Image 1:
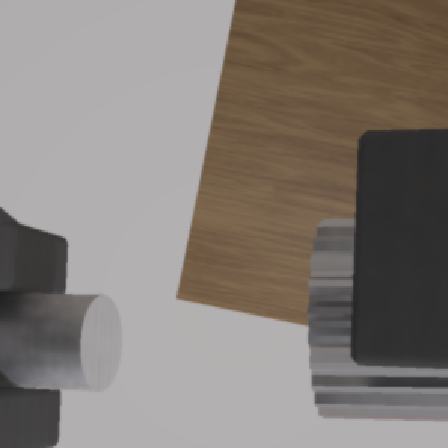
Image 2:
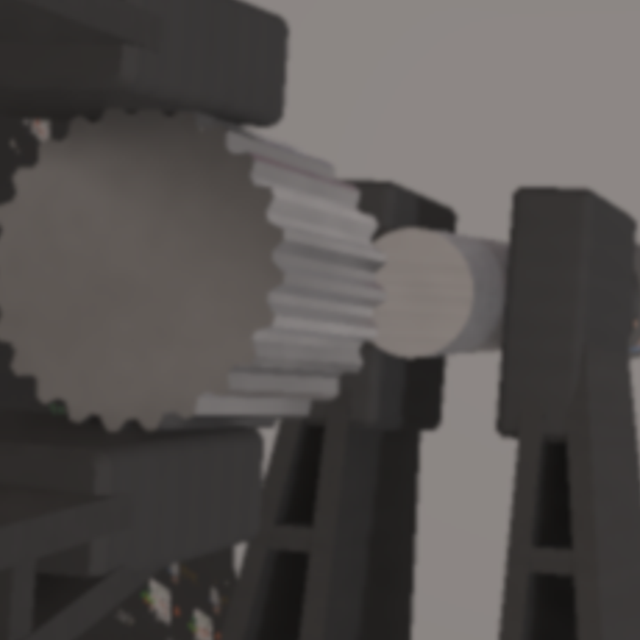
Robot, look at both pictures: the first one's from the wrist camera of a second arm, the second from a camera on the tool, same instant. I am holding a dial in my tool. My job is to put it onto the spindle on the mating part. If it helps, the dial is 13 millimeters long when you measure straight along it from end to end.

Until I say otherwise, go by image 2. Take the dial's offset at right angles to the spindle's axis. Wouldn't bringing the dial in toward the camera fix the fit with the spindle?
Yes
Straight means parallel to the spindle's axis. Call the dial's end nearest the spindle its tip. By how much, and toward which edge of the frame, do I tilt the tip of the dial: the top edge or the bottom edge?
3° toward the top edge
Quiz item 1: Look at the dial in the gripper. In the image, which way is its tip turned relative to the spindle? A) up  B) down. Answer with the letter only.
B
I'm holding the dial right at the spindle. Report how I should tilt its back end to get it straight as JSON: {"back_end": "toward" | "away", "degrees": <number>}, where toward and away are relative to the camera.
{"back_end": "toward", "degrees": 2}
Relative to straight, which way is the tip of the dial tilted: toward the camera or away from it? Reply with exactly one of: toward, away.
toward
